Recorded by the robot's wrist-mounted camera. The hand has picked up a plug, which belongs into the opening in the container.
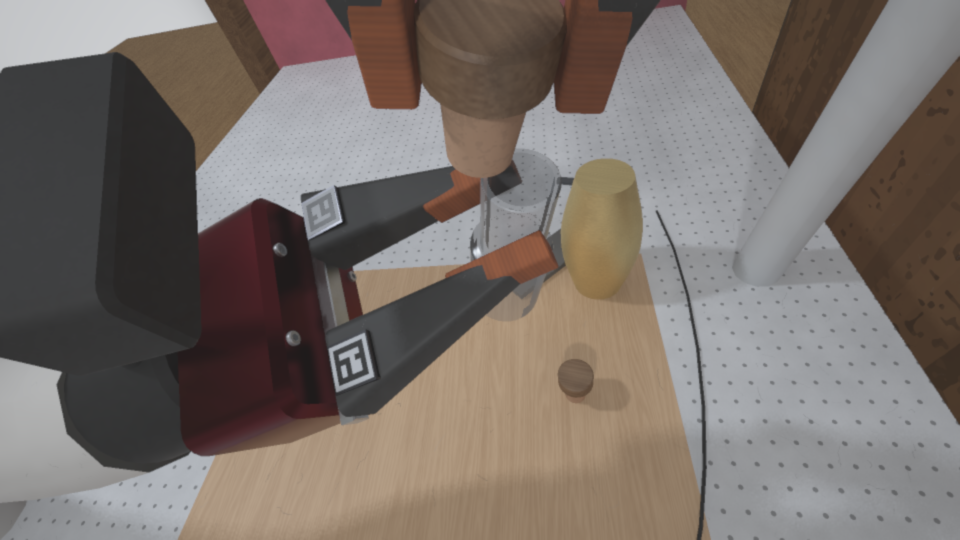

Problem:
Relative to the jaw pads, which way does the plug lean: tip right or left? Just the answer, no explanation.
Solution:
Left
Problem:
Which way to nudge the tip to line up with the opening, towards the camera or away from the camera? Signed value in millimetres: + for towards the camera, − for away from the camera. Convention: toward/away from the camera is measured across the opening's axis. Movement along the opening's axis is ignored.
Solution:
-6.6
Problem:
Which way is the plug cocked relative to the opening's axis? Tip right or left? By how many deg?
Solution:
Left, 3.2°
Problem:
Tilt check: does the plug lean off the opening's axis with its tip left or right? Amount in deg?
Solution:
Left, 3.2°
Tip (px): (479, 151)
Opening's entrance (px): (521, 178)
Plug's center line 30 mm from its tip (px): (488, 44)
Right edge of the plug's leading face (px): (512, 154)
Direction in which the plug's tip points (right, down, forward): [-0.06, 0.45, 0.89]
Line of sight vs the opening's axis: 39.4°
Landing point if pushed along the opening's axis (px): (479, 192)
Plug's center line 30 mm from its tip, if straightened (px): (480, 44)
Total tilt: 3.2°
